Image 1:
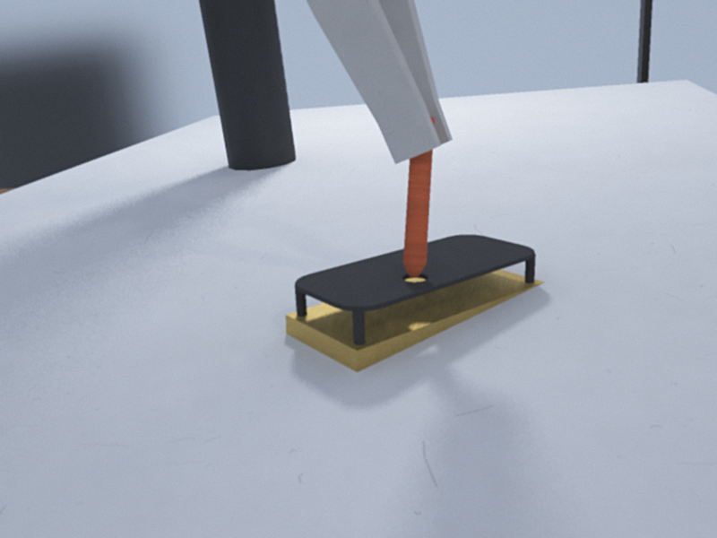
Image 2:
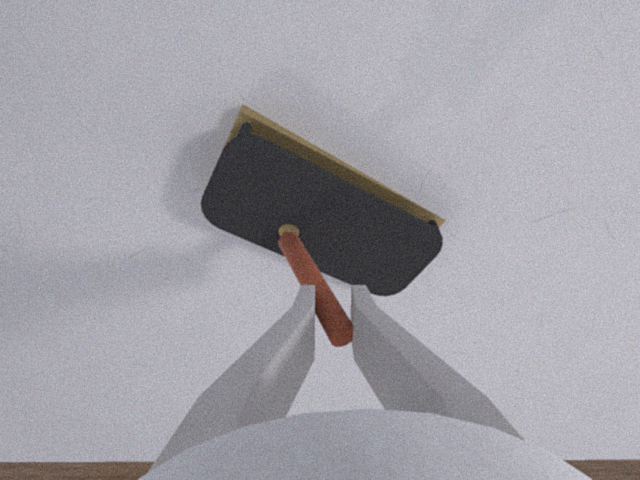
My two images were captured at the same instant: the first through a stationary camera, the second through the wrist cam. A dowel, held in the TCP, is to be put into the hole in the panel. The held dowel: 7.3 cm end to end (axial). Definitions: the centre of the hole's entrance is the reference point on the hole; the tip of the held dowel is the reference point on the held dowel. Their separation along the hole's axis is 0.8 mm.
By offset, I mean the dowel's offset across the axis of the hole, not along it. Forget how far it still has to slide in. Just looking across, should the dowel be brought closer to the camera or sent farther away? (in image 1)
farther away

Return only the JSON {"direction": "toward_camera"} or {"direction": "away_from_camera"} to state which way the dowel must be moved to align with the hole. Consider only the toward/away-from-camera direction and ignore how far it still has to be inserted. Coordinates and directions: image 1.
{"direction": "away_from_camera"}

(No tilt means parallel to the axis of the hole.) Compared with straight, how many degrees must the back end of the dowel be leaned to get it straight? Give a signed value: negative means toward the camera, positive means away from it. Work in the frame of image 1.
-21°

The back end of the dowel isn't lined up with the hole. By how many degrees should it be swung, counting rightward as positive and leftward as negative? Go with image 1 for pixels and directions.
-4°

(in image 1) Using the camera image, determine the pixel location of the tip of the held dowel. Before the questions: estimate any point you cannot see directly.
x=413, y=277

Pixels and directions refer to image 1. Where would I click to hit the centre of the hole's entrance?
x=415, y=277

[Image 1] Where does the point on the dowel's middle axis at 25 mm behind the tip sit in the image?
x=417, y=222

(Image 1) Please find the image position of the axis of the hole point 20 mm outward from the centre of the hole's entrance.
x=414, y=234

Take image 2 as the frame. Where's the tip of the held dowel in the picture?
x=284, y=234

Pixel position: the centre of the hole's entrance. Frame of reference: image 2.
x=288, y=233

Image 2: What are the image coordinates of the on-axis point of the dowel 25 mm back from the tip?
x=301, y=262

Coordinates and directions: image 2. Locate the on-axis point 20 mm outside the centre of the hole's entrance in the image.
x=285, y=258

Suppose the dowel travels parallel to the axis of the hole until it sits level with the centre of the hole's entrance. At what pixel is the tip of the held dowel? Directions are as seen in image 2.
x=285, y=233

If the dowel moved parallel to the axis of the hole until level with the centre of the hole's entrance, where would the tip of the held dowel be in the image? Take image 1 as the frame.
x=413, y=278
